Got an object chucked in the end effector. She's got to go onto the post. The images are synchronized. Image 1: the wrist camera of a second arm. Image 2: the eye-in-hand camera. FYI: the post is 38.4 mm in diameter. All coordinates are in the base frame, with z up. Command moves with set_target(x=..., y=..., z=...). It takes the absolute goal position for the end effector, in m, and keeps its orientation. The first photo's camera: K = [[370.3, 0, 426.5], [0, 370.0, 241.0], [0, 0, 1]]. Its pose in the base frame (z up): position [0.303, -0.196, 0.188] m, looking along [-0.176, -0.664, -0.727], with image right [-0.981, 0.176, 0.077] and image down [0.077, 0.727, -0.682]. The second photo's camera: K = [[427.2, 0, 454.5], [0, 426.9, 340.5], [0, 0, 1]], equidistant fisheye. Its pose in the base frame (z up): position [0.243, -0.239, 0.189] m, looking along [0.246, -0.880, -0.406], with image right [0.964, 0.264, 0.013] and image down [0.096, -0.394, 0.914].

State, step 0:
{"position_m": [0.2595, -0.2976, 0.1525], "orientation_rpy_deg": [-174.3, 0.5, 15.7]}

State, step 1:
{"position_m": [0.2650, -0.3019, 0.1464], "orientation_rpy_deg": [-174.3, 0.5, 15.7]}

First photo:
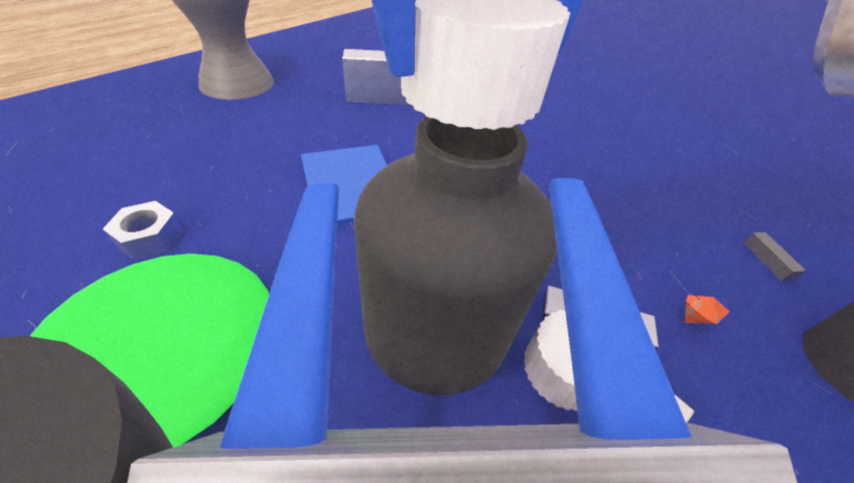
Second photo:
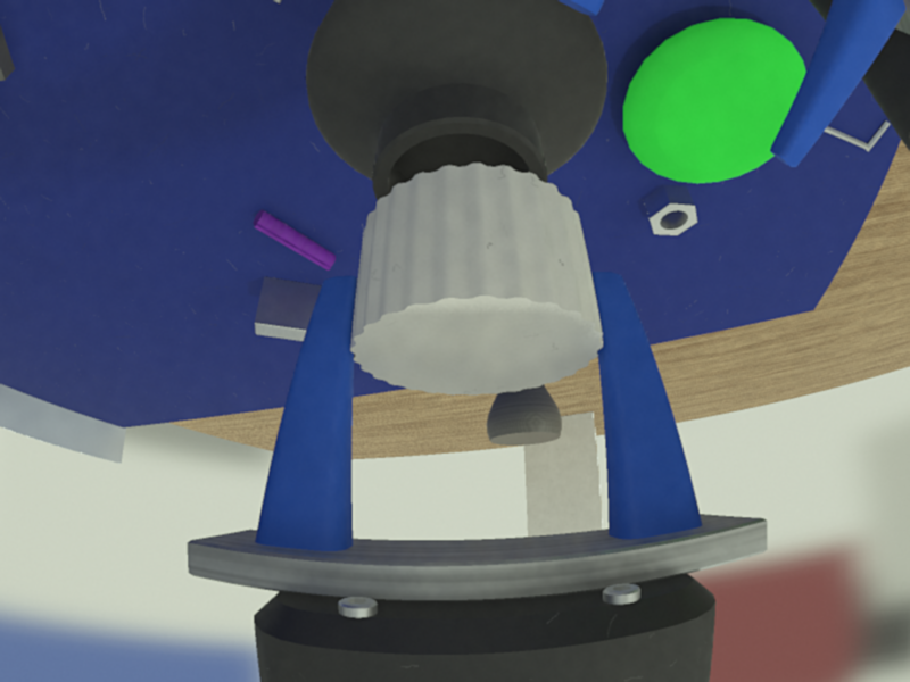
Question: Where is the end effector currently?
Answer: [0.2650, -0.3019, 0.1464]

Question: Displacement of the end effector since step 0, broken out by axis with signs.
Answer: [0.0055, -0.0043, -0.0061]

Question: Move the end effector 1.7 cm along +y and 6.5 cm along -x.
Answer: set_target(x=0.2000, y=-0.2849, z=0.1464)

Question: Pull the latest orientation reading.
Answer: [-174.3, 0.5, 15.7]
